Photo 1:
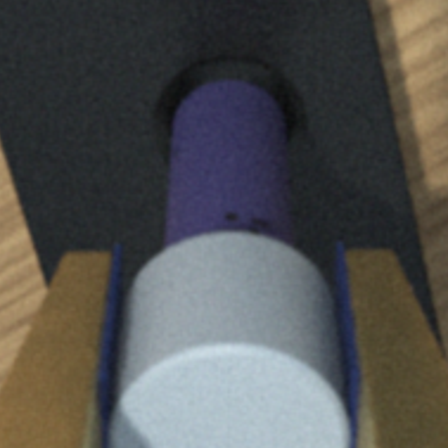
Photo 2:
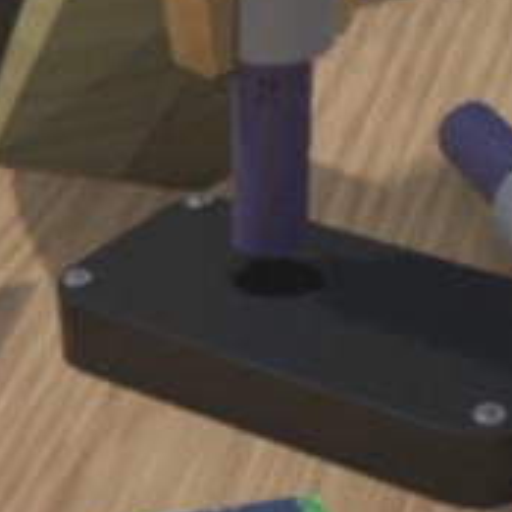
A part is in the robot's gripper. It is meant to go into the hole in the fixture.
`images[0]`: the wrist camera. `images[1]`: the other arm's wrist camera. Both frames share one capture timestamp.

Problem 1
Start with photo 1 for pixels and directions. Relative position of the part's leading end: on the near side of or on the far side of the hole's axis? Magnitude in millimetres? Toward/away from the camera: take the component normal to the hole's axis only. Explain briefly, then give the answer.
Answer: Photo 1: leading end at (229, 130), hole at (230, 125)
Photo 2: leading end at (270, 239), hole at (279, 271)
Let g be the gap along the axis, d the offset away from photo 1's camera, and s the offset to the right in photo 1
s ≈ -0.1 mm
In photo 1 it looks 0.6 mm out along the axis: 0.49 g + 0.87 d = 0.6
In photo 2 it looks 5.1 mm out along the axis: 0.88 g - 0.35 d + 0.31 s = 5.1
Solving: g = 5.0 mm, d = -2.1 mm
=> near side, 2.1 mm

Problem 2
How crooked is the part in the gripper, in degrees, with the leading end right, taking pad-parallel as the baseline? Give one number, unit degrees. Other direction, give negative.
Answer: 0

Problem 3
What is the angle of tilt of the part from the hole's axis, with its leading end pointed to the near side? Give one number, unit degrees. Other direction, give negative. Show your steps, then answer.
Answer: If it were straight, the part would be seen about 30° from end-on
It's seen about 30° from end-on
Its tail end leans 30 - 30 = 0°
=> 0

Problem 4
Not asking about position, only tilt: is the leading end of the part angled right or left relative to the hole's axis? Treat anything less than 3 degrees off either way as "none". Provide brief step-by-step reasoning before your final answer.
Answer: Leading end at (229, 130)
30 mm back along its center line: (229, 301)
If it were straight, that would be at (223, 298)
The difference has a component of 6.6 px right
At about 11.16 px/mm, that's 6.6 / 11.16 = 0.6 mm
Its tail end leans asin(0.6 / 30) = 1° that way, so its leading end points left
=> none

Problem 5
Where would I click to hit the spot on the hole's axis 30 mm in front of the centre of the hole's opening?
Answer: (224, 285)

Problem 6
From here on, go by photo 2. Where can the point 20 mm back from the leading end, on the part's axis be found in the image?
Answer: (272, 122)

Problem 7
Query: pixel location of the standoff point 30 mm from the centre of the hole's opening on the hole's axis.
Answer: (278, 95)

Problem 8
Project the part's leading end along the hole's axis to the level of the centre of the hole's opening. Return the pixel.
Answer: (270, 267)

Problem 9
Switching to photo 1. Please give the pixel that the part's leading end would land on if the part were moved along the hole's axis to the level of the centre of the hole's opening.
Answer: (230, 108)

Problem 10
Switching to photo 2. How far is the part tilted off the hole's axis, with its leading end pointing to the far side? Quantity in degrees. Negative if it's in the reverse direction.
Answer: 0
